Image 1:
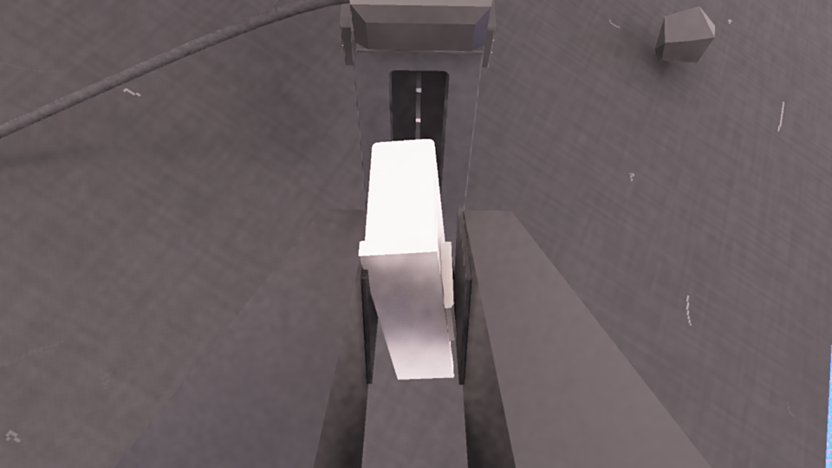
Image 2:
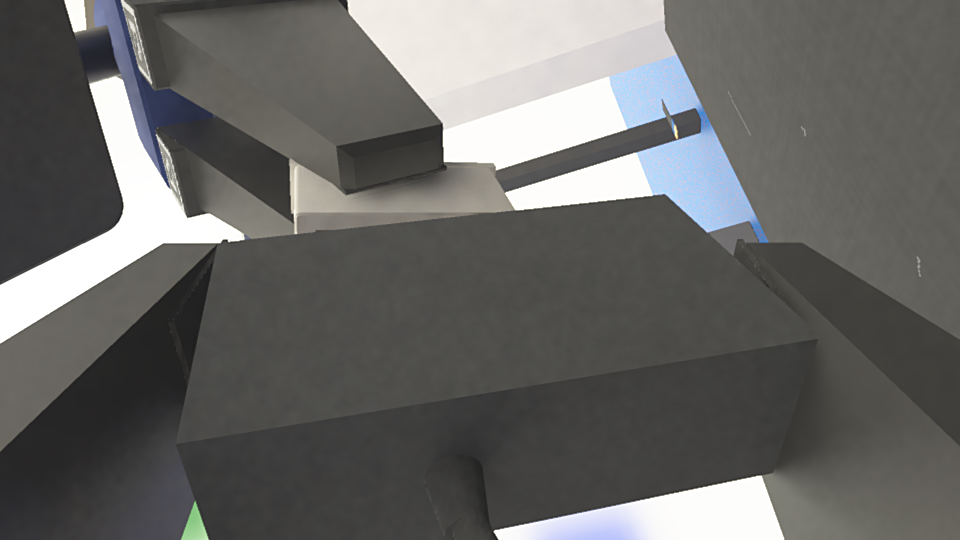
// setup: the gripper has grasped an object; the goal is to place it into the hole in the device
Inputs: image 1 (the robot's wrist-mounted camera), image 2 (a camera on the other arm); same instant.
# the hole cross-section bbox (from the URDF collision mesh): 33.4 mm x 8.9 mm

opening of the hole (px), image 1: [417, 153]
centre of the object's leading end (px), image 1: [415, 216]
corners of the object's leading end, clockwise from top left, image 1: [371, 141], [433, 137], [448, 272], [401, 275]
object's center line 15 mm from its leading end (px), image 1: [414, 297]
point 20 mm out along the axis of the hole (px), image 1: [416, 249]
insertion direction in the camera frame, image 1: [0.00, -0.79, 0.62]
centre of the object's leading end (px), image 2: [410, 239]
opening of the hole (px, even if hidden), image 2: [405, 285]
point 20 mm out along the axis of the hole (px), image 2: [388, 217]
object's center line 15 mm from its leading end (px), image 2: [397, 196]
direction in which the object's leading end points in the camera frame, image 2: [0.23, 0.51, -0.83]
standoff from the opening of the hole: 11.8 mm
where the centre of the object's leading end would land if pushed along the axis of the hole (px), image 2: [422, 281]
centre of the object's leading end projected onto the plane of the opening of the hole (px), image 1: [415, 163]
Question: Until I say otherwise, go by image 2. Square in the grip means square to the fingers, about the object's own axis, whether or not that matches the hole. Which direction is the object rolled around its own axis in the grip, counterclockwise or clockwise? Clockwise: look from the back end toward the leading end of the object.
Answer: counterclockwise
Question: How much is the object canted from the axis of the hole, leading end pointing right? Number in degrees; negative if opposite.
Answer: 0
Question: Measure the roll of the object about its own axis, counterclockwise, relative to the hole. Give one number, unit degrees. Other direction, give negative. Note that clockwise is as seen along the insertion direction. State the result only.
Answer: 7
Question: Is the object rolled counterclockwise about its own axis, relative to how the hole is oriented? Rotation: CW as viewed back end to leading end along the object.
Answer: yes
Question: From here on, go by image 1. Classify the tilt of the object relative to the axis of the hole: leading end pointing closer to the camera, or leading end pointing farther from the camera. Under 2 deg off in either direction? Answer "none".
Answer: none
